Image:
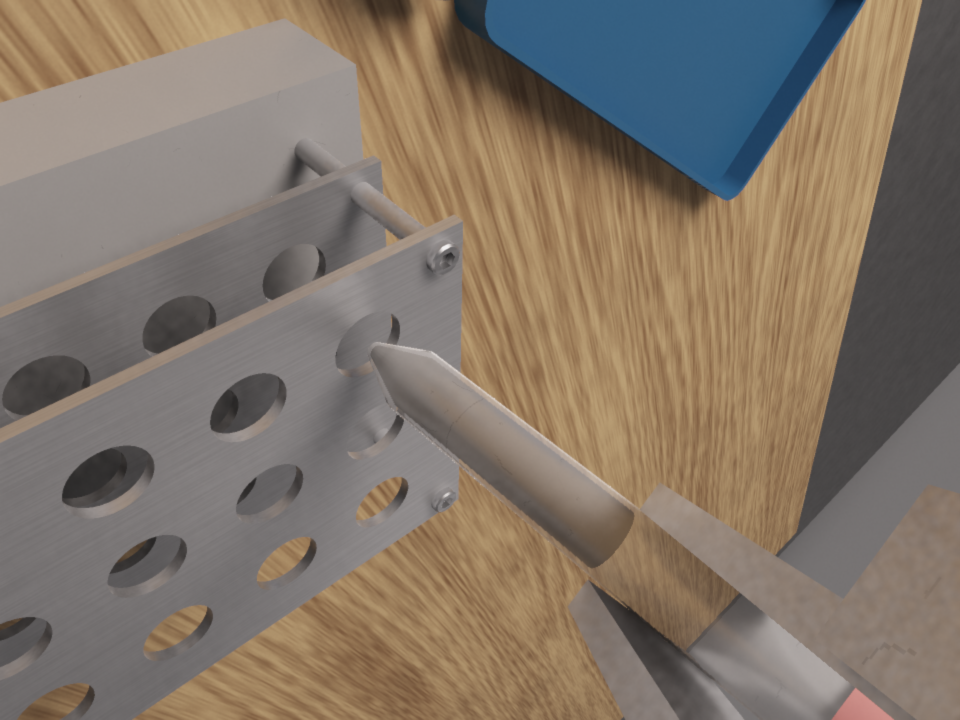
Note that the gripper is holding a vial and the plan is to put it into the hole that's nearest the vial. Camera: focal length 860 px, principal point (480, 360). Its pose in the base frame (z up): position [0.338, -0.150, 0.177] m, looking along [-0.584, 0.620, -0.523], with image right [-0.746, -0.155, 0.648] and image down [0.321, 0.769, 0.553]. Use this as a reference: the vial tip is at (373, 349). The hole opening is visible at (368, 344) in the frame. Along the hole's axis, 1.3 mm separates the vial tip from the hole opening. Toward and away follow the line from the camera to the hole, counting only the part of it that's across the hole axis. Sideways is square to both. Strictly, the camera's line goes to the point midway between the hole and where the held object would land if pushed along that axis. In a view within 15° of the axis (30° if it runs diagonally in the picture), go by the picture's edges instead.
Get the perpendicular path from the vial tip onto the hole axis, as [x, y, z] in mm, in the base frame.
[0.3, -0.3, 0.0]
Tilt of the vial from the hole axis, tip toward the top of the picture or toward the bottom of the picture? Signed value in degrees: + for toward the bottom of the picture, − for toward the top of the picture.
4
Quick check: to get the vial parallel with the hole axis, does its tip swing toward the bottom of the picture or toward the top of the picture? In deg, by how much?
Up, 4 degrees
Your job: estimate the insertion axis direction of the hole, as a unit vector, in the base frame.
[0.00, 0.00, -1.00]
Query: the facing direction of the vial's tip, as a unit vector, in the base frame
[0.04, 0.04, -1.00]
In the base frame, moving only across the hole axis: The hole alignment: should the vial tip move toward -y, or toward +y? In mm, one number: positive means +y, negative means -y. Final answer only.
0
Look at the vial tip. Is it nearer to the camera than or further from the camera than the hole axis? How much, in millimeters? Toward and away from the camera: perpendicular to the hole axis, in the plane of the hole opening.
0 mm
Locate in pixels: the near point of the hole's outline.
(350, 327)
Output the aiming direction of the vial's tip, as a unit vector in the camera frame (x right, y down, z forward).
[-0.69, -0.50, 0.52]
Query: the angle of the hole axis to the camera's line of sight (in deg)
52 degrees
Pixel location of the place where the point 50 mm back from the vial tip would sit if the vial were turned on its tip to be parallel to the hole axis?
(556, 520)
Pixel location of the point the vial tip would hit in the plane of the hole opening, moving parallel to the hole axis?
(369, 345)
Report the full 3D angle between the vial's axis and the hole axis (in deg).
4 degrees
